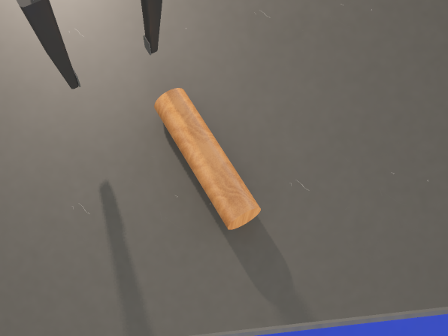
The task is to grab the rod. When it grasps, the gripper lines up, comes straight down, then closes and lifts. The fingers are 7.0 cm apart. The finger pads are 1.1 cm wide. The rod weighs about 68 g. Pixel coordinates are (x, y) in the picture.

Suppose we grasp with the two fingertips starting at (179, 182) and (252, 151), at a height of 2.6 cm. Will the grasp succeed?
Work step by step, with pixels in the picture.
Way in: clear.
The fingers overlap it by 0.6 cm from their tips.
They meet a corner or a slope.
That's too steep for friction to hold.
Answer: No
